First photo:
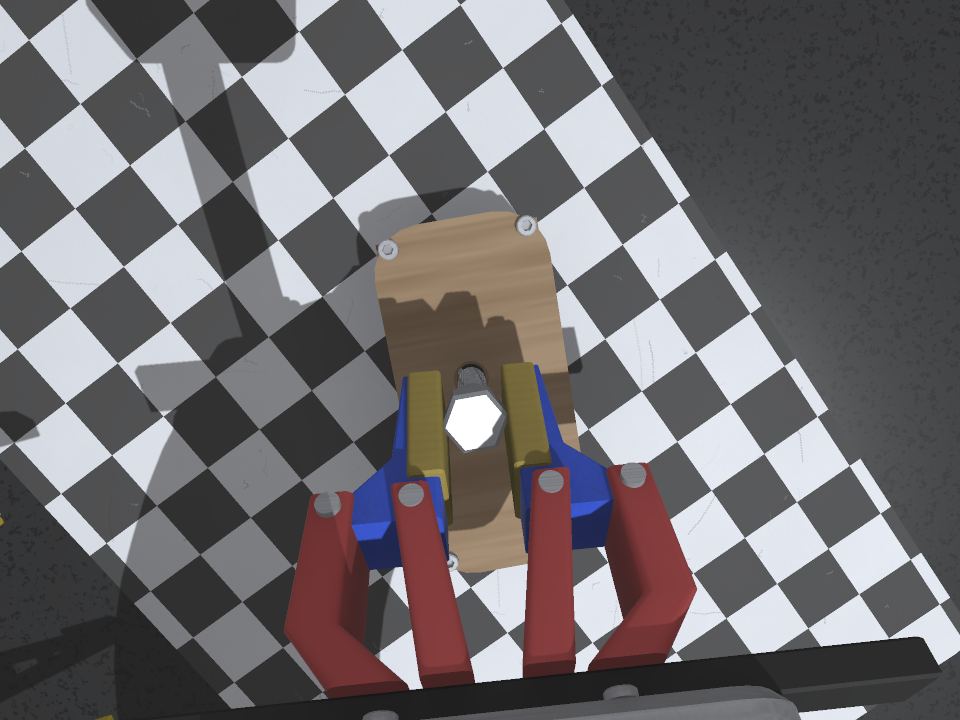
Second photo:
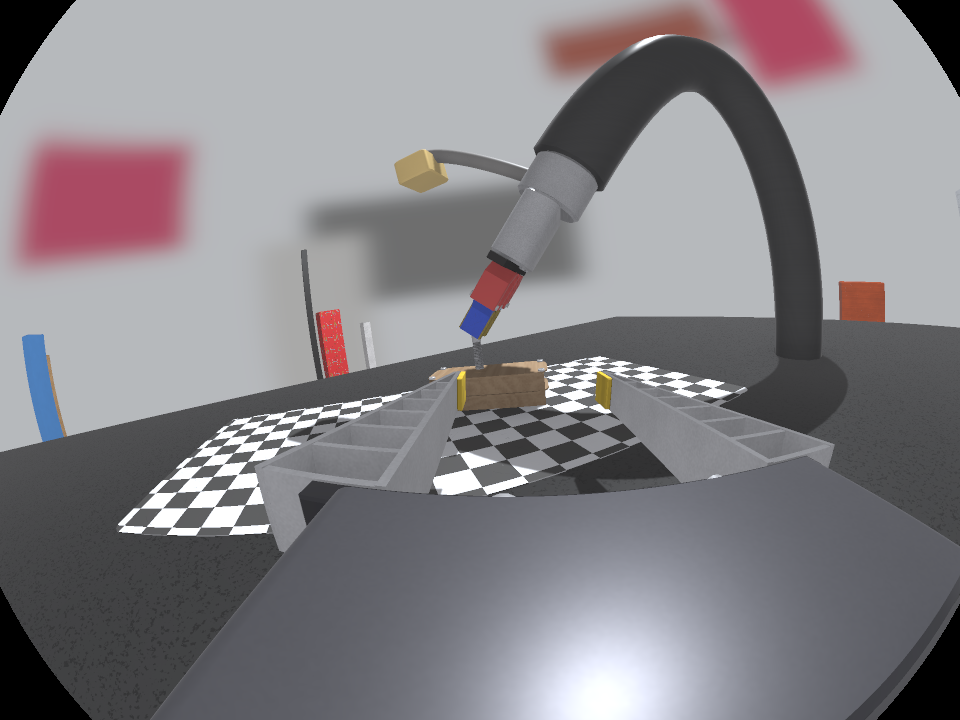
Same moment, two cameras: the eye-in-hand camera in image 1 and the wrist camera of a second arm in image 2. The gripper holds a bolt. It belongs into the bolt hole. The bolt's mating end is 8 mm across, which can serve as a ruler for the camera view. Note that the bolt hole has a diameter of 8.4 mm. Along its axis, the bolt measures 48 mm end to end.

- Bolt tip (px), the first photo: (471, 380)
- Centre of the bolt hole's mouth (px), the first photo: (471, 378)
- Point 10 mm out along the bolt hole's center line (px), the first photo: (471, 385)
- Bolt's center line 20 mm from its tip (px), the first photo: (472, 394)
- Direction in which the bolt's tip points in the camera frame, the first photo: [-0.04, -0.16, 0.99]
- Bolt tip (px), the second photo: (479, 368)
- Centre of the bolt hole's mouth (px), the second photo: (480, 371)
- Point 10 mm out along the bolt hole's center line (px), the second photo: (478, 360)
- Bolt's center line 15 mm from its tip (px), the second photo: (477, 352)
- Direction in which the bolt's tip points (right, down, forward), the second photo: [0.11, 0.98, 0.15]
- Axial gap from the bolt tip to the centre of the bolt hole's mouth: 2.7 mm
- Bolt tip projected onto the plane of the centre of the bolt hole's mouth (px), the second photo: (480, 371)
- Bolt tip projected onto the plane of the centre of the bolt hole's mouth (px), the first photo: (471, 378)
